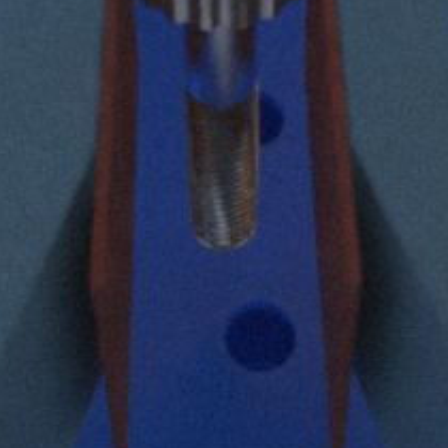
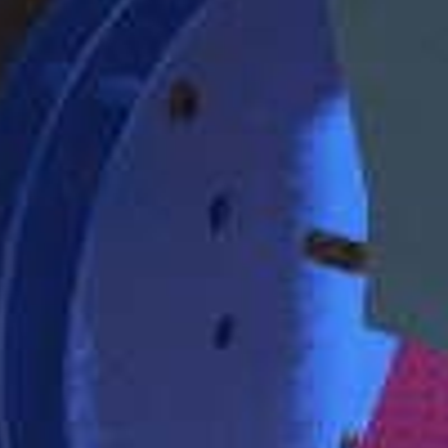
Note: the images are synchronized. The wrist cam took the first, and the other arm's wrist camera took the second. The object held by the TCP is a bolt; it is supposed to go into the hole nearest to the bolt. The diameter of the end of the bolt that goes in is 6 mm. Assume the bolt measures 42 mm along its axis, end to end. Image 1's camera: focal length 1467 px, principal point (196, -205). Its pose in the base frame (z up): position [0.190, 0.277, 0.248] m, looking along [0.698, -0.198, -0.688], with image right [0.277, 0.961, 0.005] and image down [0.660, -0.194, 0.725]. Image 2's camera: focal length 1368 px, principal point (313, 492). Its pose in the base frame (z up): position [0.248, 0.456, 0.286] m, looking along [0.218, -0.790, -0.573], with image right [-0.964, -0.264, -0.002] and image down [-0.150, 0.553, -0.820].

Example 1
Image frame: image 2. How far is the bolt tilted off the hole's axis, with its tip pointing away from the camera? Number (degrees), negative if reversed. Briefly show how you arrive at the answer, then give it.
If it were straight, the bolt would be seen about 63° from end-on
It's seen about 64° from end-on
Its tail end leans 64 - 63 = 1° farther from the camera, so its tip points closer to the camera
Answer: -1
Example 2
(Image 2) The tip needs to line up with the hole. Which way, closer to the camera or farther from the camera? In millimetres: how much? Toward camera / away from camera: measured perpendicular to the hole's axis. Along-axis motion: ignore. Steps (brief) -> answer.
Image 2: tip at (308, 243), hole at (220, 212)
Image 1: tip at (224, 223), hole at (260, 335)
Let g be the gap along the axis, d the offset away from image 2's camera, and s the offset downward in image 2
s ≈ 1.7 mm
In image 2 it looks 15.9 mm out along the axis: 0.86 g + 0.51 d = 15.9
In image 1 it looks -3.2 mm across the axis (right is positive): -0.9 d + 0.44 s = -3.2
Solving: g = 15.9 mm, d = 4.4 mm
Answer: closer, 4.4 mm
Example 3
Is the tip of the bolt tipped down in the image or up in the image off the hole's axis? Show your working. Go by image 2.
Tip at (308, 243)
10 mm back along its center line: (359, 259)
If it were straight, that would be at (359, 255)
The difference has a component of 3.5 px down in the image
At about 5.99 px/mm, that's 3.5 / 5.99 = 0.6 mm
Its tail end leans asin(0.6 / 10) = 3° that way, so its tip points up in the image
Answer: up
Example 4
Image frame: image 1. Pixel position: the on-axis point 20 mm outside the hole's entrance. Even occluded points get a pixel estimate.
(259, 237)
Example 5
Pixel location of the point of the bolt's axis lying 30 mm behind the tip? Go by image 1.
(219, 10)
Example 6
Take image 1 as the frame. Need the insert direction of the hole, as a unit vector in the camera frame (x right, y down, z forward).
[0.03, 0.69, 0.73]
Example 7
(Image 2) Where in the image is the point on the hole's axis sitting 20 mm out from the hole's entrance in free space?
(320, 236)
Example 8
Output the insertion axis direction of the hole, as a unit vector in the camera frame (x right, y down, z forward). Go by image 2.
[-0.87, -0.28, 0.40]
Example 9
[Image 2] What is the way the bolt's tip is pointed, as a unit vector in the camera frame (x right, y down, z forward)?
[-0.86, -0.33, 0.38]
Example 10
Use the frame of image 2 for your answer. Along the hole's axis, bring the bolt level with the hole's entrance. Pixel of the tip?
(230, 224)
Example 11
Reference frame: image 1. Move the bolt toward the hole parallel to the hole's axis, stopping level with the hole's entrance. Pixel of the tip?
(227, 301)
